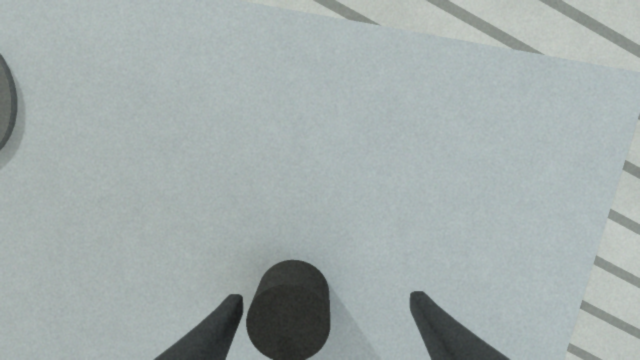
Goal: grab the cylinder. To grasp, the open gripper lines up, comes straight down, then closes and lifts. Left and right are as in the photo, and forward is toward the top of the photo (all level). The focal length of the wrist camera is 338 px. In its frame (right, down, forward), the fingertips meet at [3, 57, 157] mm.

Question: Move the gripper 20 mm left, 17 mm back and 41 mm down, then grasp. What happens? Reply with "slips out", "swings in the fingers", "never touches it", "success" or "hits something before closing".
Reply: success
